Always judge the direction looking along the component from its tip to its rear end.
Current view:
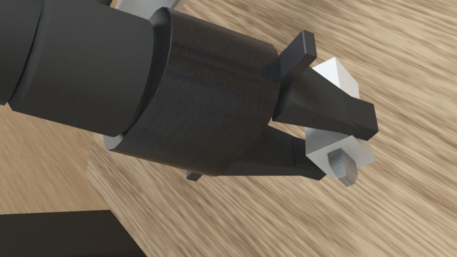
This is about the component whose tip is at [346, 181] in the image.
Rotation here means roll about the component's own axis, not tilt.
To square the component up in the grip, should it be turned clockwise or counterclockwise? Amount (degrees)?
27 degrees counterclockwise
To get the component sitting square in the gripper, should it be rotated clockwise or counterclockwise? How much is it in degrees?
27 degrees counterclockwise
